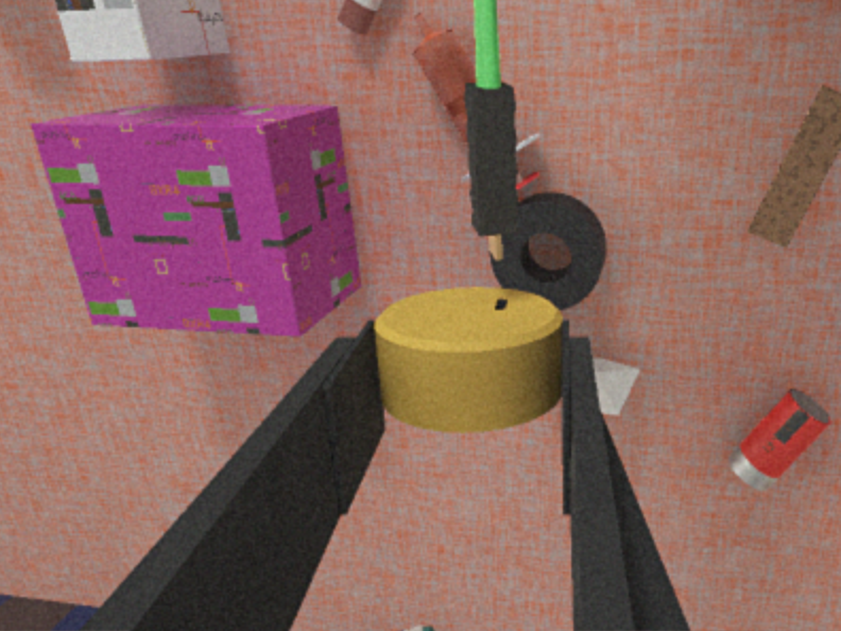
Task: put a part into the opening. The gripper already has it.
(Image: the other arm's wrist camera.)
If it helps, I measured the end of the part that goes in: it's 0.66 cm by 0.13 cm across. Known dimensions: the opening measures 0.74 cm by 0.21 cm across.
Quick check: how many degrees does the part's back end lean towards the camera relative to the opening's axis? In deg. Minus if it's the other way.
+5
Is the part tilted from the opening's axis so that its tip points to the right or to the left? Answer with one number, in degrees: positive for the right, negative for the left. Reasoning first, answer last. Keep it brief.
Tip at (496, 254)
30 mm back along its center line: (488, 84)
If it were straight, that would be at (490, 83)
The difference has a component of 1.8 px to the left
At about 5.92 px/mm, that's 1.8 / 5.92 = 0.3 mm
Its back end leans asin(0.3 / 30) = 1° that way, so its tip points to the right
So: +1
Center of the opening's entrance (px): (501, 304)
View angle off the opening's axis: 72°
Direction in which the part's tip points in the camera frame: [0.00, 0.89, 0.45]
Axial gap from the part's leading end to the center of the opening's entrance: 9.1 mm
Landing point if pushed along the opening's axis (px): (497, 301)
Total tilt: 5°
